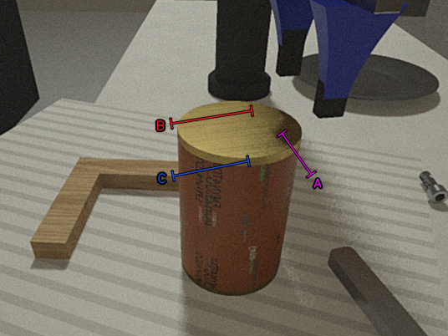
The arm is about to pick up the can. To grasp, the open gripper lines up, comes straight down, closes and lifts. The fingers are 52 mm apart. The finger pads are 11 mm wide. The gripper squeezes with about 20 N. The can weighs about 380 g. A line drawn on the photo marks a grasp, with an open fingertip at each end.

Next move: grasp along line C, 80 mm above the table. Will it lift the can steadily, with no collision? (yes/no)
no
